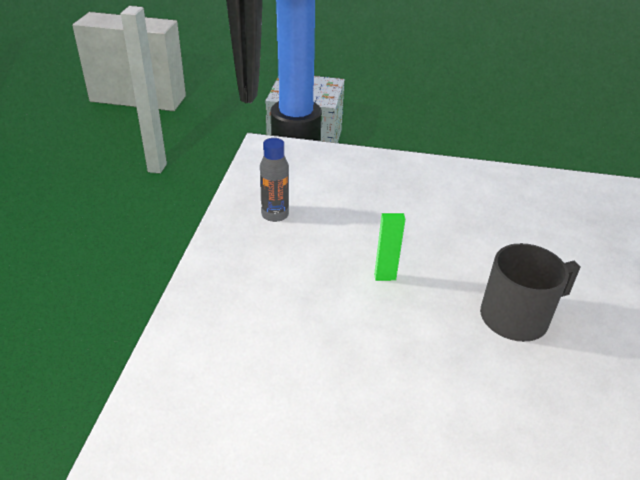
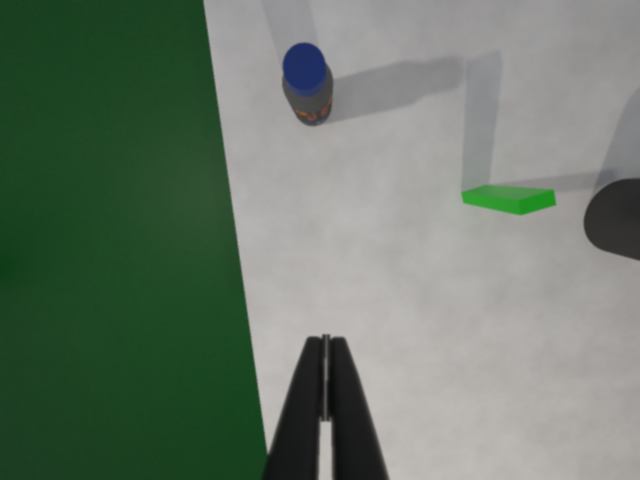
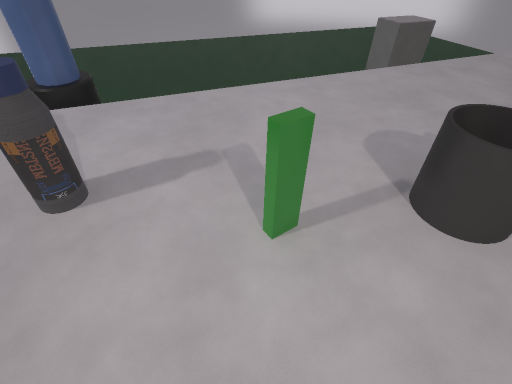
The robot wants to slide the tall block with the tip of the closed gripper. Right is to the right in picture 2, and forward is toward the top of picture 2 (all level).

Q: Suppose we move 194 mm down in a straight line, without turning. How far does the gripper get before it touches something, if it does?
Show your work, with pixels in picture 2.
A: Path of the gripper's tip: (326, 358) to (326, 236)
Height above the table: 239 mm to 45 mm
Nothing is in the way.
Answer: All the way
